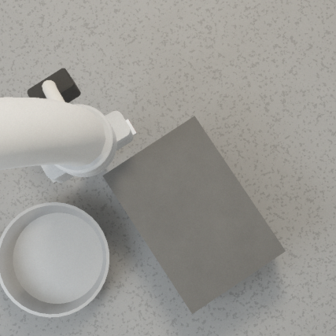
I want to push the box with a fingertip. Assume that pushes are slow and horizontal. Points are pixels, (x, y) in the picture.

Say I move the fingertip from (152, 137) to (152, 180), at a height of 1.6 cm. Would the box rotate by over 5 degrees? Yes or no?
Yes
